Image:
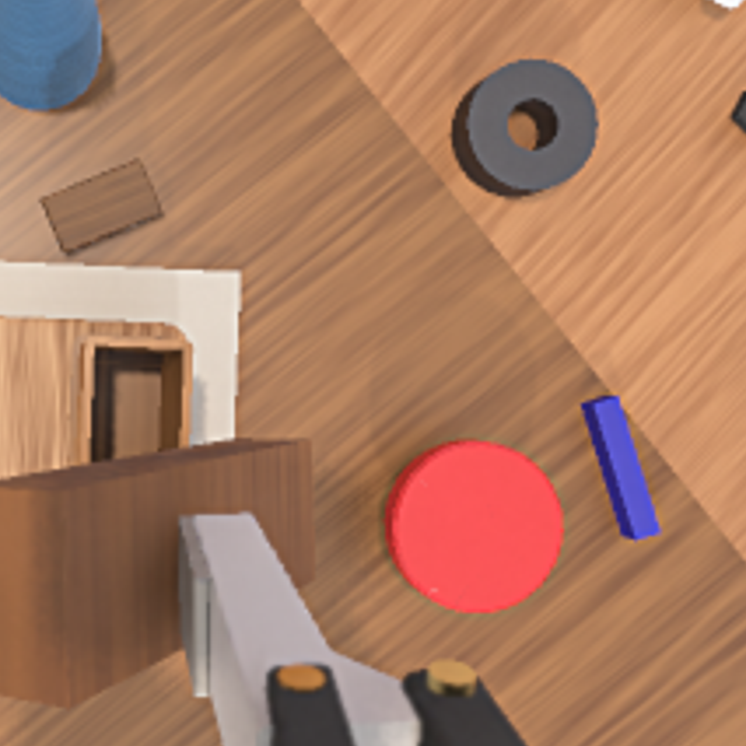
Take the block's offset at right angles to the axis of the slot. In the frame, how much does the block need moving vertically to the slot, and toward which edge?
17.0 mm, toward the top edge
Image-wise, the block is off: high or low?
Low
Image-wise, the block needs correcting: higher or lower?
Higher
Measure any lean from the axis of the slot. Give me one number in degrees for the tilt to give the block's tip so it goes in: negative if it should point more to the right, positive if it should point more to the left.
+34°
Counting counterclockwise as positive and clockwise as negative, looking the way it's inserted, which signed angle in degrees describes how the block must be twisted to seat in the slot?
-4°
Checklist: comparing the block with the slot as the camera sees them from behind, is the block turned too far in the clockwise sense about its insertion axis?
No
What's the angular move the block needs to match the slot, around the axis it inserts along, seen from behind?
4 degrees clockwise
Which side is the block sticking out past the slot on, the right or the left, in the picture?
right
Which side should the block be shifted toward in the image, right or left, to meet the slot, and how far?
Left, 26.2 mm
